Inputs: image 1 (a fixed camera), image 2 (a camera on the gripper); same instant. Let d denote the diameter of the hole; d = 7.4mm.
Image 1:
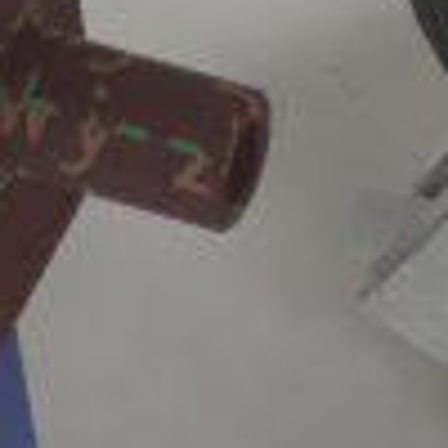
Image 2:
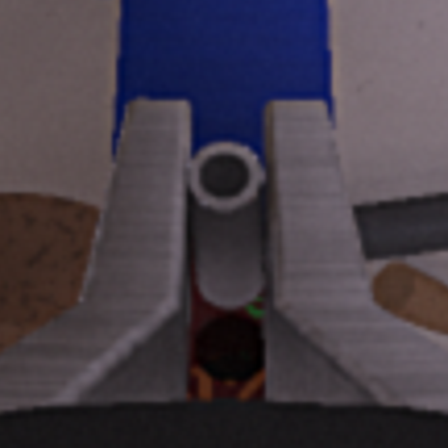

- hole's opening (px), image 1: (244, 162)
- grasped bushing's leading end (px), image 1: (357, 218)
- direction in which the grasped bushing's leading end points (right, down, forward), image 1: [-0.95, -0.24, 0.20]
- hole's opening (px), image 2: (231, 347)
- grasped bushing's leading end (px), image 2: (230, 277)
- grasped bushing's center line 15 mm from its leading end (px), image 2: (226, 211)
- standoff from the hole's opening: 0.0100 m
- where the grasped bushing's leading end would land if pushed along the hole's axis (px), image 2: (230, 315)
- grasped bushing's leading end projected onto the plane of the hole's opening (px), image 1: (247, 186)
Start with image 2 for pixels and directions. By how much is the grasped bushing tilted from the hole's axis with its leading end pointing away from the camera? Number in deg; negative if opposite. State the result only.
1
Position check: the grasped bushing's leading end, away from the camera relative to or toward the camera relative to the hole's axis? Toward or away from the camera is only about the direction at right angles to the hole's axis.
away
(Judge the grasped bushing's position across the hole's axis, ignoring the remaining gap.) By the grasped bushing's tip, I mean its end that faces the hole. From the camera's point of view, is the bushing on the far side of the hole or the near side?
The far side
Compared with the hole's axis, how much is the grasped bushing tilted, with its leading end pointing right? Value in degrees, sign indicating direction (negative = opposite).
1
